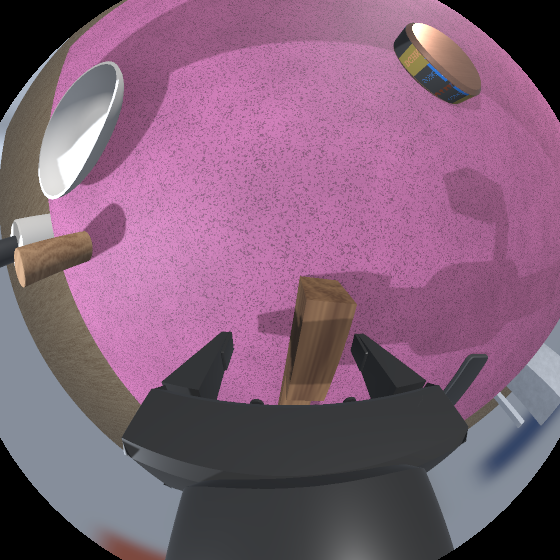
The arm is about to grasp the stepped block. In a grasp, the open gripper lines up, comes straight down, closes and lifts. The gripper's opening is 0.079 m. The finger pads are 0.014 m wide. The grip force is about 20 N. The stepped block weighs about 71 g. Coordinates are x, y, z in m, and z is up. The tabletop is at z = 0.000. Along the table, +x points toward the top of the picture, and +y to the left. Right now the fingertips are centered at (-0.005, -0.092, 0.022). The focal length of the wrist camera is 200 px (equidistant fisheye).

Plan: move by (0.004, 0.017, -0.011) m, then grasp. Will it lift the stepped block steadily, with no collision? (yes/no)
no
